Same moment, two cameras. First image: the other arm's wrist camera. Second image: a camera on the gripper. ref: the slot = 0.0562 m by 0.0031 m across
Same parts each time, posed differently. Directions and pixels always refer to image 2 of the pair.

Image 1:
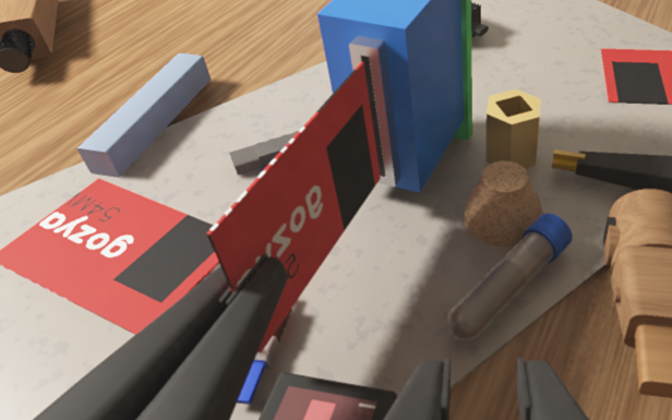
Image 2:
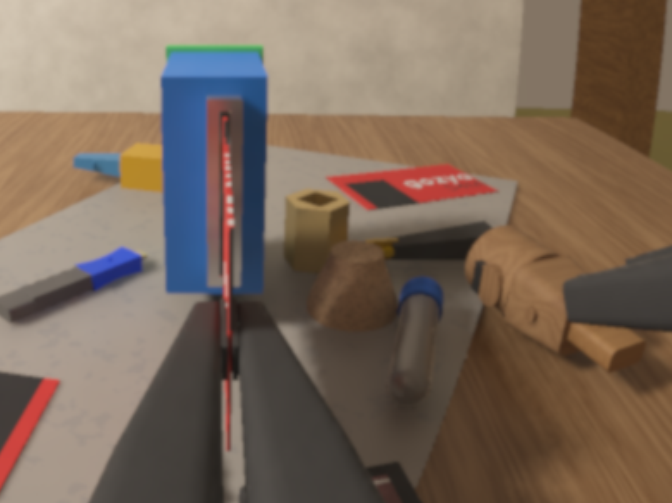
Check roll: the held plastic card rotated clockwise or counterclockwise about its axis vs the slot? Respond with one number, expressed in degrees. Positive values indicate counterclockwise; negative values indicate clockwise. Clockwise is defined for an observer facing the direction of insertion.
0
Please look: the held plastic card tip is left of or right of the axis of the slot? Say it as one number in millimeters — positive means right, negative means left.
0.0
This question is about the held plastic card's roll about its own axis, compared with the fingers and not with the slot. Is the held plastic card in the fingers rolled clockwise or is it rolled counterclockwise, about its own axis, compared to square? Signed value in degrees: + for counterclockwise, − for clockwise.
0
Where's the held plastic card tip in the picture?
[224, 200]

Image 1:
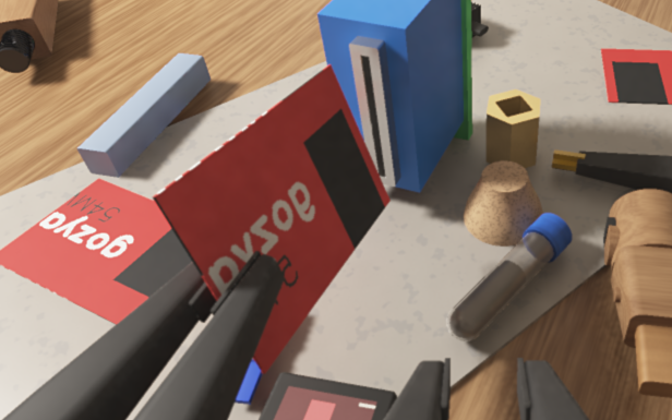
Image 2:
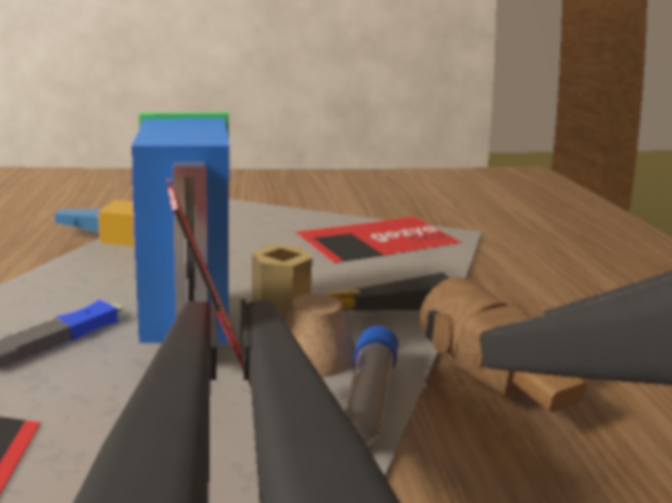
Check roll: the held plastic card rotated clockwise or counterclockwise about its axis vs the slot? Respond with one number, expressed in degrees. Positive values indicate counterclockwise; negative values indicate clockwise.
22
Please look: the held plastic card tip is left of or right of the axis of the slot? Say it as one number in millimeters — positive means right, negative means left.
3.5
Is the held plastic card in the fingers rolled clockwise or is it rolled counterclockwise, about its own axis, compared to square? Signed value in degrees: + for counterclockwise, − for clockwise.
23
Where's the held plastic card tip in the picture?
[201, 257]

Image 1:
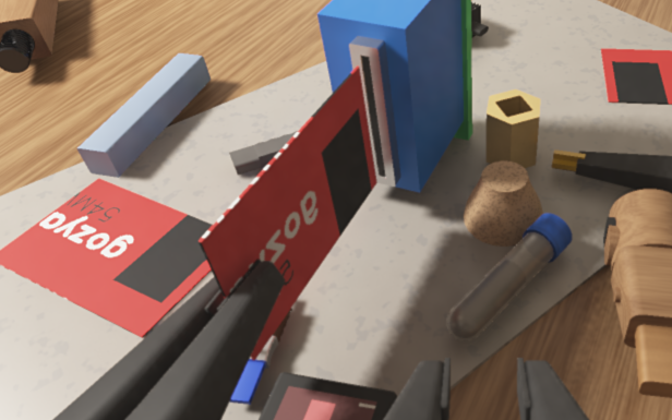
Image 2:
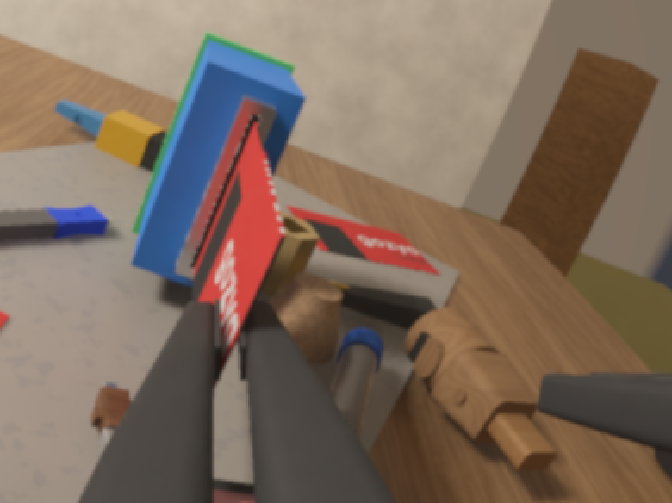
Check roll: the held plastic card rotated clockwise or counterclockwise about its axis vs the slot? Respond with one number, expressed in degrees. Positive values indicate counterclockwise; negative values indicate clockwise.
0
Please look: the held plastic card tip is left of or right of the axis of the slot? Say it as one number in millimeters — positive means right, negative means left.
0.1
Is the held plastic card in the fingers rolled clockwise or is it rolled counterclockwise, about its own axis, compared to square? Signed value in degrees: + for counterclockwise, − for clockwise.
-21
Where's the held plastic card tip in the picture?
[224, 200]

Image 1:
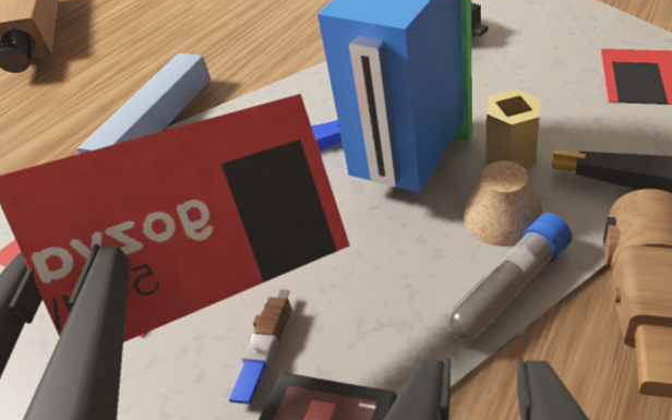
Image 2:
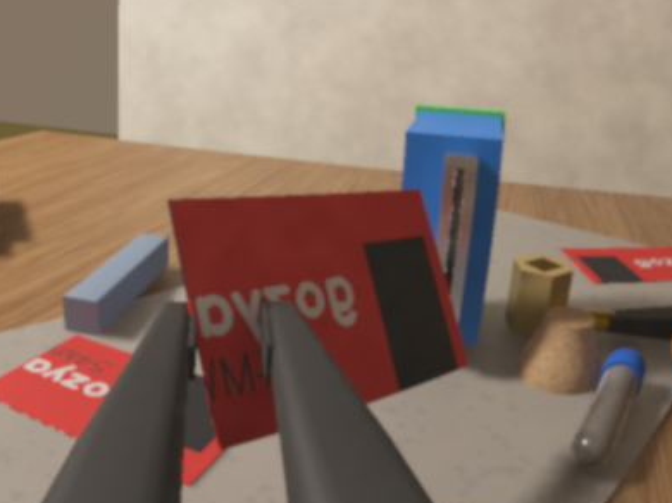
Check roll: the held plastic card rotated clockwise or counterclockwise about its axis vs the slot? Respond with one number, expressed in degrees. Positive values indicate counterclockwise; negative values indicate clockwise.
30
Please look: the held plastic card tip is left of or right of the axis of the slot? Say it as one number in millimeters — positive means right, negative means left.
-0.8
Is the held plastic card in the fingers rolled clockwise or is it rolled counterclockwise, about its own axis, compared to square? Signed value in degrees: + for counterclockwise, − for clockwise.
21
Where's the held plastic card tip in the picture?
[444, 276]
